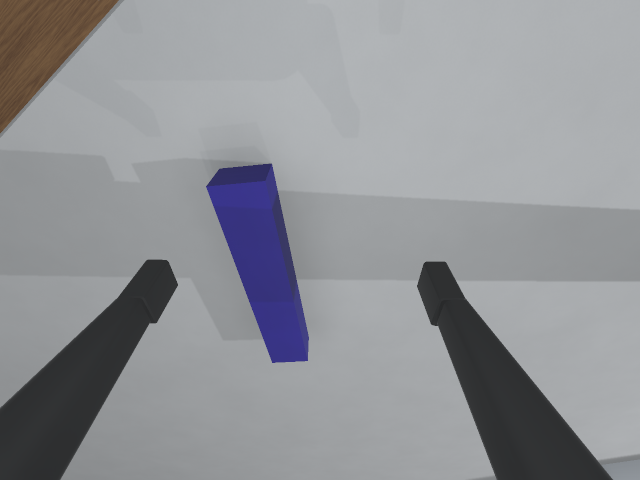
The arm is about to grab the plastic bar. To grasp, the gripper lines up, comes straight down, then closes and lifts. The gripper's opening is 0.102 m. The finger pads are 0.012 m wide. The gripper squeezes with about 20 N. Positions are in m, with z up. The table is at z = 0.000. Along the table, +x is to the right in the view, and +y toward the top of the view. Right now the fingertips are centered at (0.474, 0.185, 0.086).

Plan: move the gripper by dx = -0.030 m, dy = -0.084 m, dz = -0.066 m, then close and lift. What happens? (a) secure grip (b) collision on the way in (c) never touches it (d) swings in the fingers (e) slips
a
